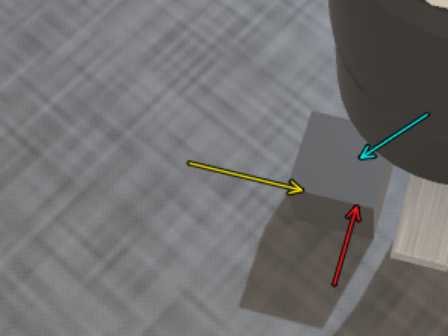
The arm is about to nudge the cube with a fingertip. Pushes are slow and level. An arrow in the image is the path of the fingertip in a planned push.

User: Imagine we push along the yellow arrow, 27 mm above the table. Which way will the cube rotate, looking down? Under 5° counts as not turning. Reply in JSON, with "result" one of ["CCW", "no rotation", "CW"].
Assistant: {"result": "CCW"}
